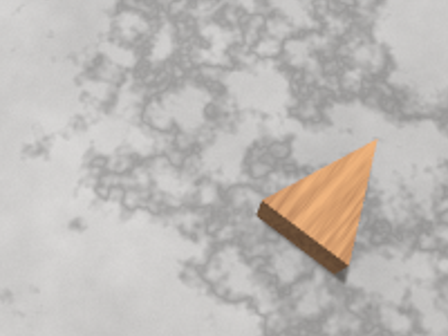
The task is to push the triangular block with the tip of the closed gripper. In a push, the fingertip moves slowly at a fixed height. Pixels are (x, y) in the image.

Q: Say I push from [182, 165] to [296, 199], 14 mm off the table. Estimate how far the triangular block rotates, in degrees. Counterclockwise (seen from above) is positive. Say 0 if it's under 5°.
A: 36
